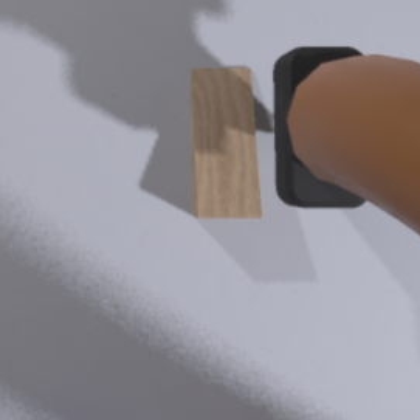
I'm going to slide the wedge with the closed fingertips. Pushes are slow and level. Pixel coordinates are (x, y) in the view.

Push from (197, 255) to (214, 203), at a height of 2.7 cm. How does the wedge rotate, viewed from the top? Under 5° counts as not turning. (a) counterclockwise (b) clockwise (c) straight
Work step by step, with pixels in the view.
In the view, it goes mostly up.
The center of mass is at (224, 162).
The push's line passes through the center of mass.
Pushing up, through the center of mass, slides it with almost no turn.
Answer: c
